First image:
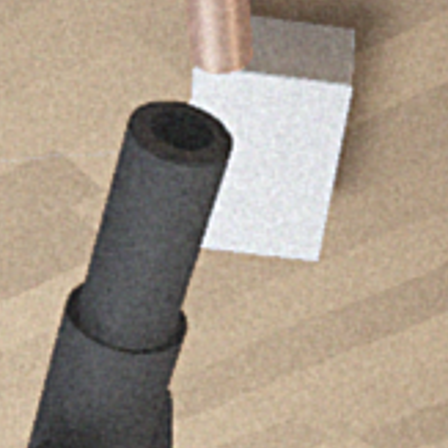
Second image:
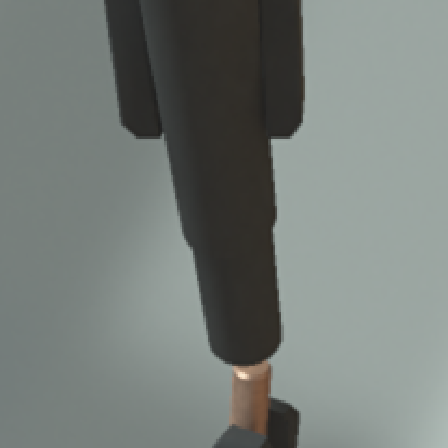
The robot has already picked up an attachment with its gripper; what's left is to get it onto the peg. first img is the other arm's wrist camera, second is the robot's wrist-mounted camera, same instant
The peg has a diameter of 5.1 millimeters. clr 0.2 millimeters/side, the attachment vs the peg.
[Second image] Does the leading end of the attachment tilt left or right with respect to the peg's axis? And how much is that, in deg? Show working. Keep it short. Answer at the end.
Leading end at (245, 337)
30 mm back along its center line: (222, 163)
If it were straight, that would be at (259, 116)
The difference has a component of 33.2 px left
At about 9.46 px/mm, that's 33.2 / 9.46 = 3.5 mm
Its rear end leans asin(3.5 / 30) = 7° that way, so its leading end points right
Answer: right, 7 degrees
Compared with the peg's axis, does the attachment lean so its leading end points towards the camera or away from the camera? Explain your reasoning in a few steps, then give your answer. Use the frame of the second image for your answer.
If it were straight, the attachment would be seen about 54° from end-on
It's seen about 37° from end-on
Its rear end leans 54 - 37 = 17° towards the camera, so its leading end points away from the camera
Answer: away
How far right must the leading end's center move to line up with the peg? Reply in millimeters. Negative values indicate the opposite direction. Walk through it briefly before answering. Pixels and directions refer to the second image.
Leading end at (245, 337), peg at (252, 365)
Gap along the axis ≈ 7.0 mm
Pushed straight on, it lands at (242, 382)
Its miss has a component of 8.4 px left
Scale that way ≈ 7.85 px/mm
Offset = 8.4 / 7.85 = 1.1 mm
Answer: 1.1
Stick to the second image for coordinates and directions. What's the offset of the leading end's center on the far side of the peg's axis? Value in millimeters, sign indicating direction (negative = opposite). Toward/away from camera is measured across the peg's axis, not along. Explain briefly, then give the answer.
The second image: leading end at (245, 337), peg at (252, 365)
The first image: leading end at (182, 130), peg at (221, 61)
Let g be the gap along the axis, d the offset away from the second image's camera, and s the offset to the right in the second image
s ≈ -1.1 mm
In the second image it looks 3.3 mm out along the axis: 0.79 g + 0.61 d = 3.3
In the first image it looks -3.7 mm across the axis (right is positive): 0.85 d + 0.52 s = -3.7
Solving: g = 7.0 mm, d = -3.7 mm
Answer: -3.7
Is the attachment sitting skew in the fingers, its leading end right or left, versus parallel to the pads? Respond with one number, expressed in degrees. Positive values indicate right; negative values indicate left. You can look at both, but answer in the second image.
0
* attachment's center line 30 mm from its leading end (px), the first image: (108, 377)
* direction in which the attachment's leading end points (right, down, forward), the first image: [0.32, -0.76, -0.57]
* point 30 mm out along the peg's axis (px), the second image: (266, 159)
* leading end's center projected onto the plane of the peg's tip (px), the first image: (175, 58)
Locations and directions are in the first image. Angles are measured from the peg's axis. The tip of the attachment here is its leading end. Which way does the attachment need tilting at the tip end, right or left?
Left
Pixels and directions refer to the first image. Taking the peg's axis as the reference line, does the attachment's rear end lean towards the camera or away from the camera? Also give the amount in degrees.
away, 3 degrees
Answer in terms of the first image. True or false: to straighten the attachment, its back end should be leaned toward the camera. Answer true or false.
true
